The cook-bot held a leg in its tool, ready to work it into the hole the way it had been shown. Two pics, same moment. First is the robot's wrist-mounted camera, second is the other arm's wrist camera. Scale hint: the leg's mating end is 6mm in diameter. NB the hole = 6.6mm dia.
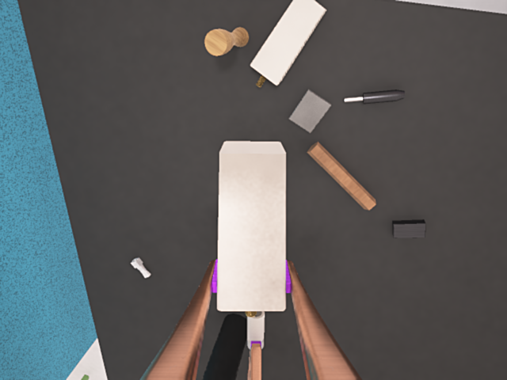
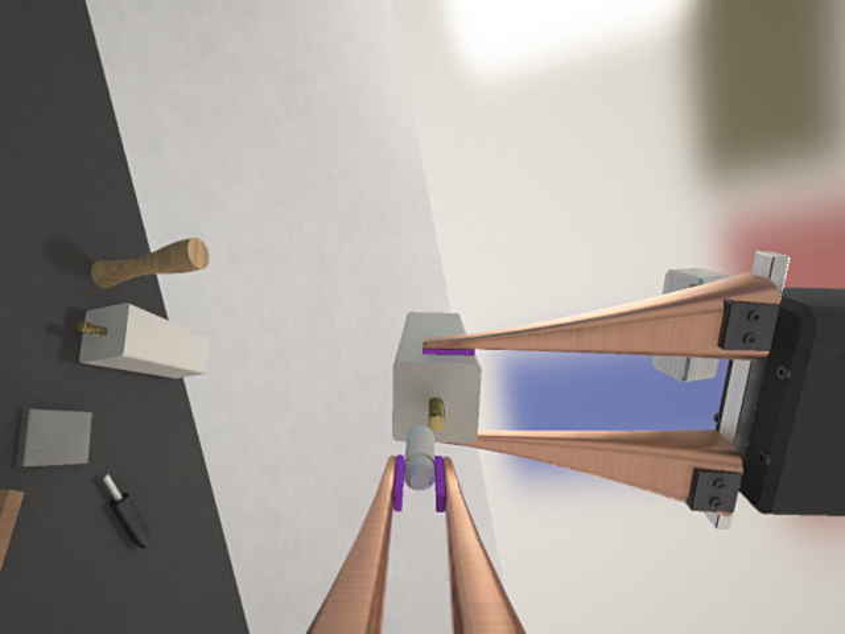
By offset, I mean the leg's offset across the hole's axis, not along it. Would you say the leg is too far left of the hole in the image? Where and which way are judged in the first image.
Yes

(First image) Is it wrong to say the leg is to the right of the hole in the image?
Yes

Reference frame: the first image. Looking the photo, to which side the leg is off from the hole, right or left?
Left

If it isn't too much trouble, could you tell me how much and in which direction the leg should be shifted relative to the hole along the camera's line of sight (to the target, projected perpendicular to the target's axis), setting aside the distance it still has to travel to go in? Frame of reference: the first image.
6 mm away from the camera
